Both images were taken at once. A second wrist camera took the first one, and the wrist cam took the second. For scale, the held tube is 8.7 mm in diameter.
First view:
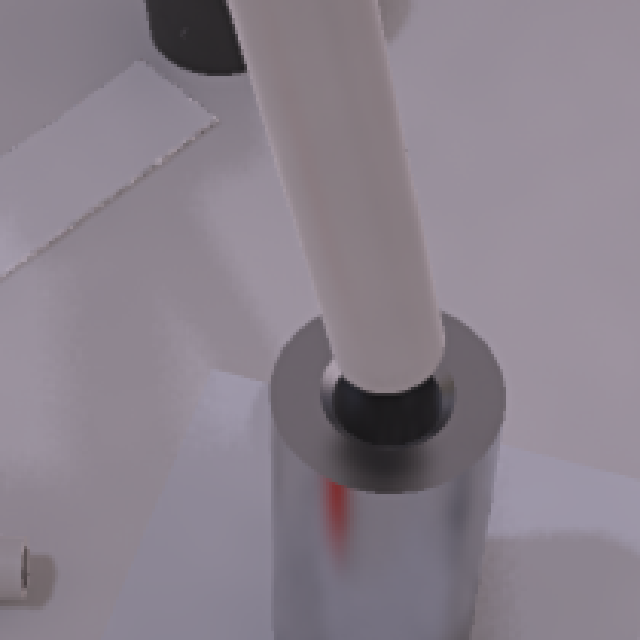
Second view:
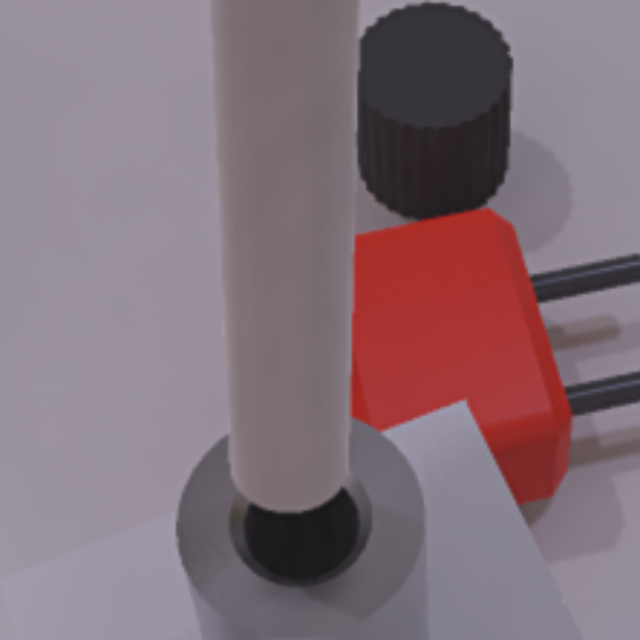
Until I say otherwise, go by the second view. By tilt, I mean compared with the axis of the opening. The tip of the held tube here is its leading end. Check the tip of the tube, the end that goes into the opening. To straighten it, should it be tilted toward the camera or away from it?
Away from it
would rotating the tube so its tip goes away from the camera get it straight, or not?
yes
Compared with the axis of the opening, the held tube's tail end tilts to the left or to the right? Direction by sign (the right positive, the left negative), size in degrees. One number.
5
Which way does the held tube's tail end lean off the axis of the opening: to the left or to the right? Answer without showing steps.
Right
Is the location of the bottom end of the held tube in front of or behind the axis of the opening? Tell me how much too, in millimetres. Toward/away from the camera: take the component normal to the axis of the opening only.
Behind, 0.8 mm
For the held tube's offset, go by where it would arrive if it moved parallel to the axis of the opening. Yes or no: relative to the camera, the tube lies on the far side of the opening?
Yes
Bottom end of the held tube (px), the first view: (388, 343)
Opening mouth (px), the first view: (387, 392)
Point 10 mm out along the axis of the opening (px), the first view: (392, 319)
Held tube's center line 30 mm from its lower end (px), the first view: (332, 117)
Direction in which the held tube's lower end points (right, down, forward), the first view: [0.16, 0.48, 0.86]
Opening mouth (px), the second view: (300, 519)
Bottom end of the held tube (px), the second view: (289, 463)
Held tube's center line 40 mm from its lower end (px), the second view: (285, 48)
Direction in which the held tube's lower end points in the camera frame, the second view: [-0.05, 0.72, 0.70]
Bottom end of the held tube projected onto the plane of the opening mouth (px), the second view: (296, 510)
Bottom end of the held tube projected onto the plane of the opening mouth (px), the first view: (385, 401)
